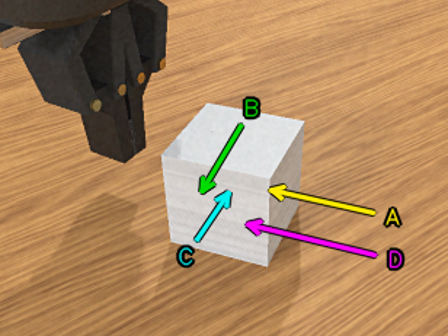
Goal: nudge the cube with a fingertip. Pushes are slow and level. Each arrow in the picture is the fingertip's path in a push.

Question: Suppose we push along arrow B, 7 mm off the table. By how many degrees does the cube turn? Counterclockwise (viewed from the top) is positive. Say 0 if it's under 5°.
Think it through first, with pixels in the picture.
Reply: The push goes from (241, 125) to (202, 191).
In the picture, it goes mostly down.
The center of mass is at (236, 182). Projected to the push's height, it's at (236, 210).
The push's line passes left of the center of mass.
Pushing down, left of the center of mass, turns it counterclockwise.
Answer: 56
